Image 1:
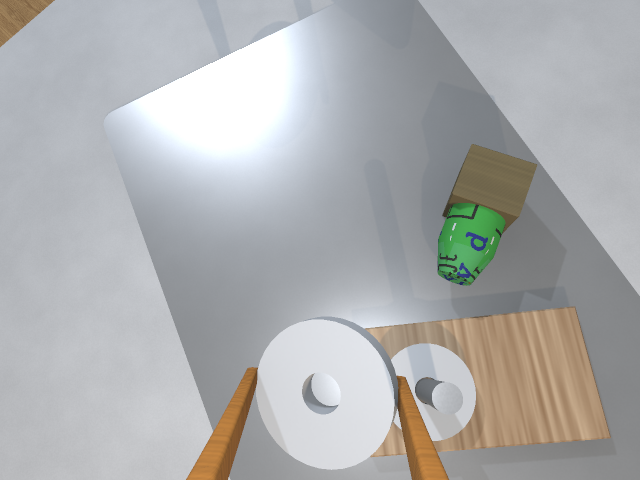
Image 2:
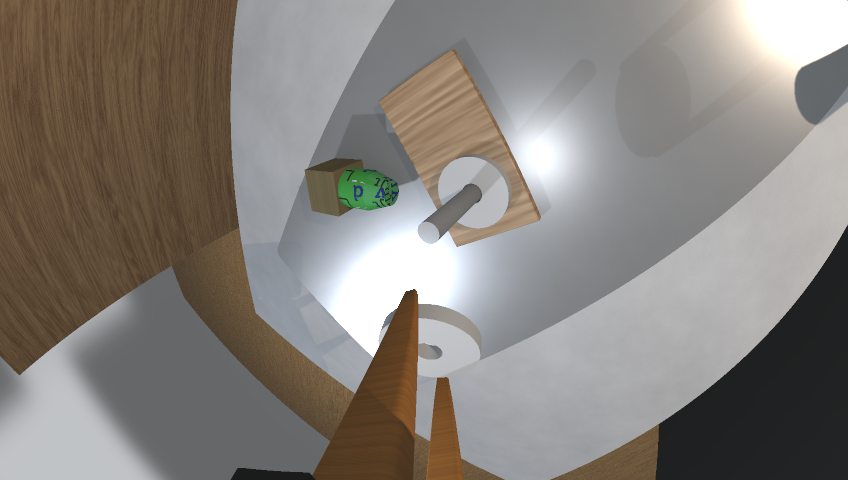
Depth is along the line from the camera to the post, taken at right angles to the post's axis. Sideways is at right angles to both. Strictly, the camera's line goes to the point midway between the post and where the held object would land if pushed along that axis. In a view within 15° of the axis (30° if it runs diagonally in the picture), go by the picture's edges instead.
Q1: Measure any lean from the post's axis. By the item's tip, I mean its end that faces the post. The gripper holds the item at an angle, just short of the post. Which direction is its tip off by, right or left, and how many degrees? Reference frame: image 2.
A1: Left, 18 degrees

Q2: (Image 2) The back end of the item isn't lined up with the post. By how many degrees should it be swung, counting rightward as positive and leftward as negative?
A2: -18°

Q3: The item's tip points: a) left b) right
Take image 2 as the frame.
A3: a

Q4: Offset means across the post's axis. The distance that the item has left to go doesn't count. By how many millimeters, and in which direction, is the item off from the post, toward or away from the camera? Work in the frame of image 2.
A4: 24.3 mm away from the camera

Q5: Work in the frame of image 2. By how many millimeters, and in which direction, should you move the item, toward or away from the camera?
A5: 24.3 mm toward the camera

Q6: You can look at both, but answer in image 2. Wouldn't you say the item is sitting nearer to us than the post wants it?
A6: No

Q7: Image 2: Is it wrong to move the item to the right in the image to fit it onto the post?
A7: Yes
